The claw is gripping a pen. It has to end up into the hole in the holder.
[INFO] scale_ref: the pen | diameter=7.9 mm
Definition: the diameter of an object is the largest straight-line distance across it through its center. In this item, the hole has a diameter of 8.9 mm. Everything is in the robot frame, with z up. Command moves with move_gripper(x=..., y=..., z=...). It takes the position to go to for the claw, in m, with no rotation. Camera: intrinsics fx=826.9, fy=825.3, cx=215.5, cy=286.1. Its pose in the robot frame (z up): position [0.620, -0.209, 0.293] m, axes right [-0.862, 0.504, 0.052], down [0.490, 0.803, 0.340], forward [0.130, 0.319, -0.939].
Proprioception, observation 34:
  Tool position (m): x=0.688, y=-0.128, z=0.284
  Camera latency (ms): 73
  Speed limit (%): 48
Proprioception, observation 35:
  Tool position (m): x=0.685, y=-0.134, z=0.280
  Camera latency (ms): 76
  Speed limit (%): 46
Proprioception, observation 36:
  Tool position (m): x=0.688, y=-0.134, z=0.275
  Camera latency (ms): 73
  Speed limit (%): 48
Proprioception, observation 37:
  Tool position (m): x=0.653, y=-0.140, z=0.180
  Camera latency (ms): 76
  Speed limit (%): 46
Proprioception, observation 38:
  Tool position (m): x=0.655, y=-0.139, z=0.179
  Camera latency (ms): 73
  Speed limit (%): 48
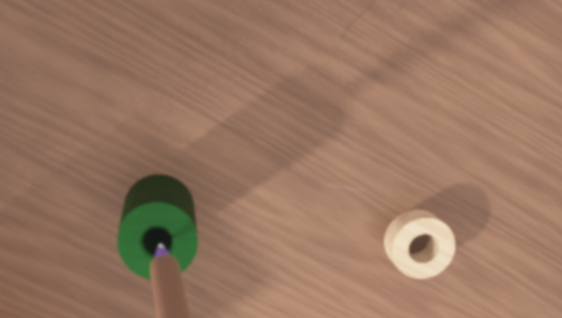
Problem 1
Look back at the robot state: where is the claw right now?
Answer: x=0.655, y=-0.139, z=0.179
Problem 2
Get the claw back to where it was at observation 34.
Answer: move_gripper(x=0.688, y=-0.128, z=0.284)
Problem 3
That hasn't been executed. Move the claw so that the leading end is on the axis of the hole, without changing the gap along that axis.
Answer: move_gripper(x=0.655, y=-0.140, z=0.179)
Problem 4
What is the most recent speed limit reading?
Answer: 48%
